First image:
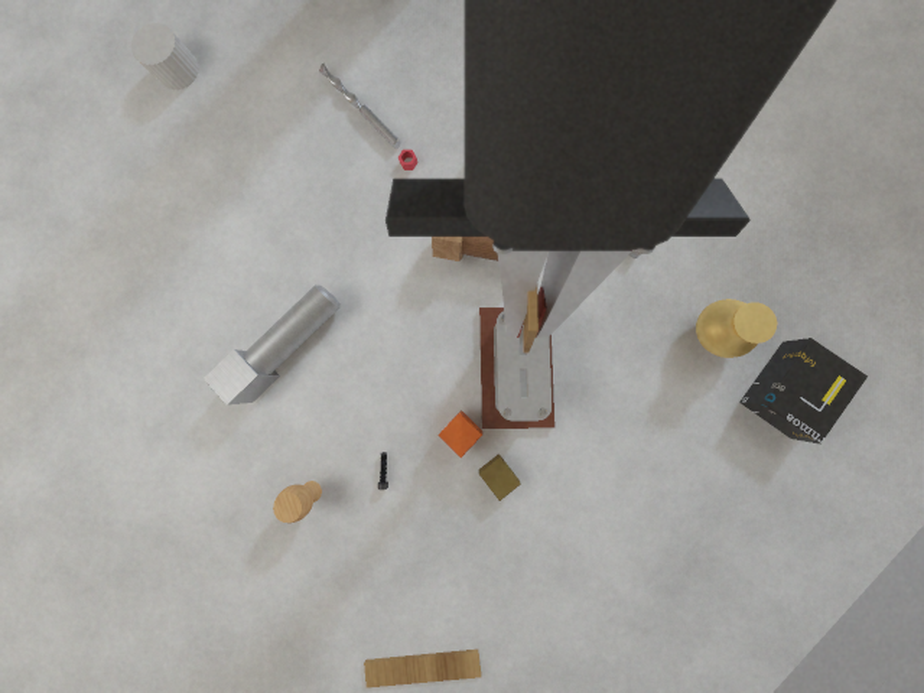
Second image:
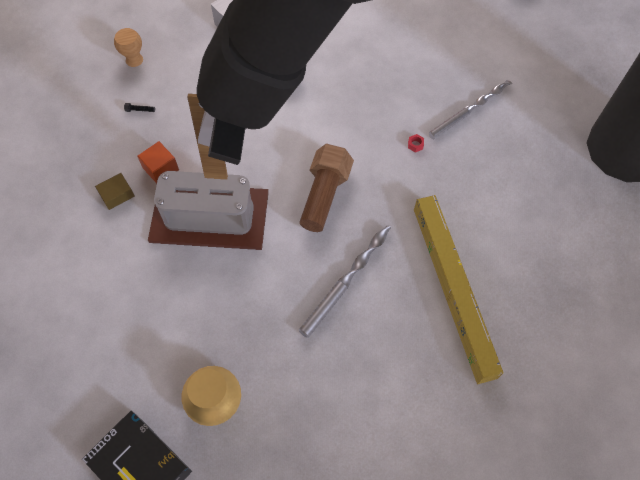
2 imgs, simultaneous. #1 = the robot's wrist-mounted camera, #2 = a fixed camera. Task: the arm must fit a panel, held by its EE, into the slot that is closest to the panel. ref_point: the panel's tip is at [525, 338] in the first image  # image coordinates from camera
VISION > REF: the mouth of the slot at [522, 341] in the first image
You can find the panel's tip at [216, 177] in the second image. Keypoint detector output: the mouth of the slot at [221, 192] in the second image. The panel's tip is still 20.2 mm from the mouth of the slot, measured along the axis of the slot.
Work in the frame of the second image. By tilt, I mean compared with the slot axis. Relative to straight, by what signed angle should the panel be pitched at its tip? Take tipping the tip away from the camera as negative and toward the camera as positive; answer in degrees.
-7°
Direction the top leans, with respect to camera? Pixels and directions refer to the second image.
Away from the camera.
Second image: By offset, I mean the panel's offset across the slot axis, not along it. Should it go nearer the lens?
Yes
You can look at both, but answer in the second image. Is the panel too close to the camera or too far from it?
Too far
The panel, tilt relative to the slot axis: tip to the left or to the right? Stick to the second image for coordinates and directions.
left
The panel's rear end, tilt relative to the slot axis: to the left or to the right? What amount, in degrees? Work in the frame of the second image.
2 degrees right
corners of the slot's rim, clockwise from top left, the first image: [519, 327], [525, 327], [526, 354], [520, 355]
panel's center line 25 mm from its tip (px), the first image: [527, 332]
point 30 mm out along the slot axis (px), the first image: [530, 334]
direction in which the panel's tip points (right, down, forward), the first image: [0.16, 0.07, 0.98]
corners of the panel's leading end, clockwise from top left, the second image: [205, 175], [227, 176], [227, 179], [204, 178]
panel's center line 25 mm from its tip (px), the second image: [212, 155]
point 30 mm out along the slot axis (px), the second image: [215, 171]
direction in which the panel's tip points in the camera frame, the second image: [-0.01, 0.54, 0.84]
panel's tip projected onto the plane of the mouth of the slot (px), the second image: [219, 191]
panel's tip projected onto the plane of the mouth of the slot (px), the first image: [521, 342]
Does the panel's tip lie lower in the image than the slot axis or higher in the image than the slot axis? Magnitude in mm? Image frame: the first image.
1.0 mm lower
